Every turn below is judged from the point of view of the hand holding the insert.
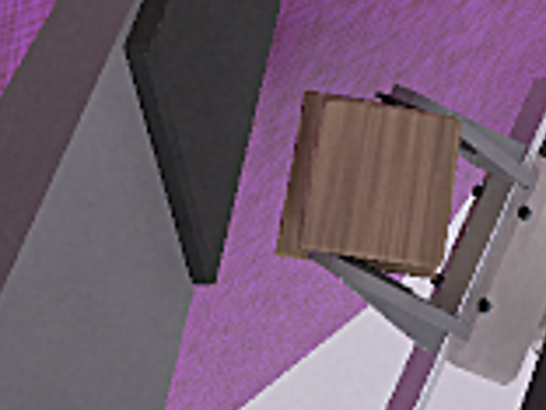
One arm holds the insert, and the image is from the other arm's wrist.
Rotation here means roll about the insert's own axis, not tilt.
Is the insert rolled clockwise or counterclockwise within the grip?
Clockwise

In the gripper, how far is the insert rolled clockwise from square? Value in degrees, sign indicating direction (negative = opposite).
+19
